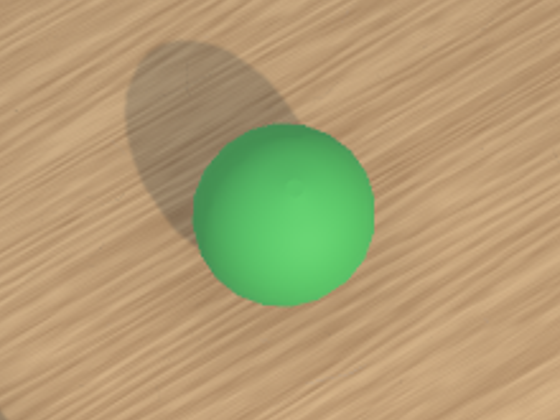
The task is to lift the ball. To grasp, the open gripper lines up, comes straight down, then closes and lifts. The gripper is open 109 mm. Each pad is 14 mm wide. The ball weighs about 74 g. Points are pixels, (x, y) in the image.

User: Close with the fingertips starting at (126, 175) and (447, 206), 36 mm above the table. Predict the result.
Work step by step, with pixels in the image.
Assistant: Way in: clear.
The fingers overlap it by 26 mm from their tips.
Width at the pads: 60 mm
Once gripped, the pads press on it about 10° from head-on.
Weight: about 74 g
Center of mass: (283, 216), 7 mm horizontally from the middle of where it's gripped
The pads can hold that.
Answer: It's held firmly, and lifts cleanly.
